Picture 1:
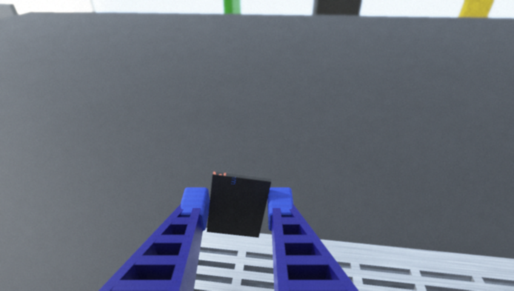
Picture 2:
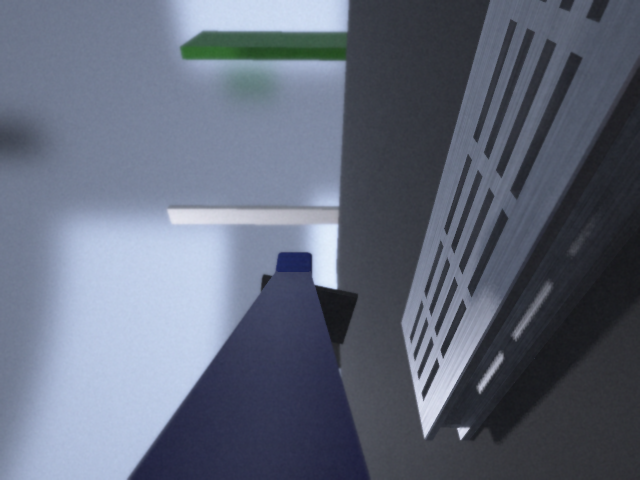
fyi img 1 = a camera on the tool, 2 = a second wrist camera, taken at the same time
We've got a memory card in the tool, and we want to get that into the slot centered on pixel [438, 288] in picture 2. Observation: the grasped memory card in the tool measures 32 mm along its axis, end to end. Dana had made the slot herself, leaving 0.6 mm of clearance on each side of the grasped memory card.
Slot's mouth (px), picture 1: (268, 270)
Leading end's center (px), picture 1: (232, 233)
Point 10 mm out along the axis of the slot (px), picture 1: (268, 258)
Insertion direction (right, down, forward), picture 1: [0.00, 0.82, 0.58]
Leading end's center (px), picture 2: (350, 320)
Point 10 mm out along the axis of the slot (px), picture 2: (407, 288)
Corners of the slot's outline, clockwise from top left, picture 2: (447, 256), (450, 265), (431, 317), (429, 309)
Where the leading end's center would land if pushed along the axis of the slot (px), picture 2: (427, 320)
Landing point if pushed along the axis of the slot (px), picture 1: (235, 267)
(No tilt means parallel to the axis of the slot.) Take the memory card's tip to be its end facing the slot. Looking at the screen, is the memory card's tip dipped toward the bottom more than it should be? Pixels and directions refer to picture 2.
Yes
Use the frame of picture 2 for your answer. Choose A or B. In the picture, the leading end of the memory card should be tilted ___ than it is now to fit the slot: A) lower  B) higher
B
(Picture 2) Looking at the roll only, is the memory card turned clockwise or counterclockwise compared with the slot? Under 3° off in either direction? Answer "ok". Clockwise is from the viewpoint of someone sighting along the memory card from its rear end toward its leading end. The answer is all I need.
Counterclockwise
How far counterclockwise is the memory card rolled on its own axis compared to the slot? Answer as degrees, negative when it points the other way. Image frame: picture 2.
7
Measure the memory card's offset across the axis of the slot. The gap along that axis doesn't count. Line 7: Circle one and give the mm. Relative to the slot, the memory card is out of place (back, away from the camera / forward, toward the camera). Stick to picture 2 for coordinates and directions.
Back, away from the camera, 13 mm
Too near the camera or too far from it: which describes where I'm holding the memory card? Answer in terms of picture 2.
Too far from it.
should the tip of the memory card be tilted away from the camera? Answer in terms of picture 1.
yes
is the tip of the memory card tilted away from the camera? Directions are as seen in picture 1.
no
